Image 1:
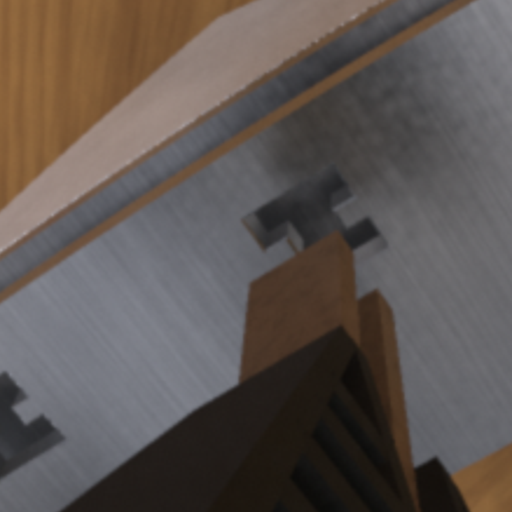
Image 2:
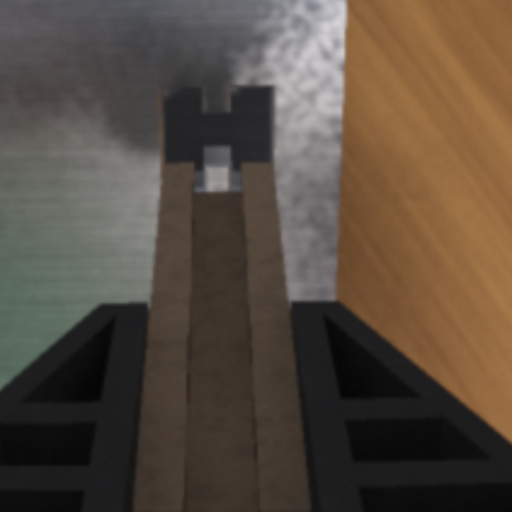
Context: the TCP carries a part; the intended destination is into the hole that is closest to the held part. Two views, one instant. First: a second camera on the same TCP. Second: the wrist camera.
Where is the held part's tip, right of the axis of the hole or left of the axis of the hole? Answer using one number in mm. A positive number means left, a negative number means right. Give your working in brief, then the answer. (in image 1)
Leading end at (321, 294), hole at (316, 234)
Gap along the axis ≈ 19.3 mm
Pushed straight in, it lands at (321, 230)
Its miss has a component of 4.8 px right
Scale that way ≈ 7.55 px/mm
Offset = 4.8 / 7.55 = 0.6 mm
So: -0.6
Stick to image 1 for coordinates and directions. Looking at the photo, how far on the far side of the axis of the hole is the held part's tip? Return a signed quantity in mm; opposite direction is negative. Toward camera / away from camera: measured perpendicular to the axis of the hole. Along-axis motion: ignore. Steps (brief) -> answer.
Image 1: leading end at (321, 294), hole at (316, 234)
Image 2: leading end at (218, 210), hole at (217, 139)
Let g be the gap along the axis, d the offset away from image 1's camera, and s the offset to the right in image 1
s ≈ 0.6 mm
In image 1 it looks 7.1 mm out along the axis: 0.39 g + 0.92 d = 7.1
In image 2 it looks 8.0 mm out along the axis: 0.38 g - 0.51 d + 0.78 s = 8.0
Solving: g = 19.2 mm, d = -0.4 mm
So: -0.4
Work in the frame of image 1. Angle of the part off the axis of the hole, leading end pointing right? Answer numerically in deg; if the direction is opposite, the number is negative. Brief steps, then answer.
Leading end at (321, 294)
10 mm back along its center line: (322, 334)
If it were straight, that would be at (321, 334)
The difference has a component of 0.5 px right
At about 9.1 px/mm, that's 0.5 / 9.1 = 0.1 mm
Its tail end leans asin(0.1 / 10) = 1° that way, so its leading end points left
So: -1
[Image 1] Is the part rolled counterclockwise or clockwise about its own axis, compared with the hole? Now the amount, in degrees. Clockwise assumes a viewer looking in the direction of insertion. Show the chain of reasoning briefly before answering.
Across its leading end, its midline runs from (281, 318) to (362, 270)
Matched to the hole, that would run from (281, 318) to (362, 270)
So it's rolled about 0°
So: 0 degrees
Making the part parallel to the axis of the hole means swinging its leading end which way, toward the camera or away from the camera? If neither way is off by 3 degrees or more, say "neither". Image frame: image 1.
neither
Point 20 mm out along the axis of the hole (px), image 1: (316, 301)
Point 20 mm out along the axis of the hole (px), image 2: (217, 206)
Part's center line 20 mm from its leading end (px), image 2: (219, 299)
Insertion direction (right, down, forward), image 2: [-0.01, -0.51, 0.86]
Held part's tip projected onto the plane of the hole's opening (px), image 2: (217, 145)
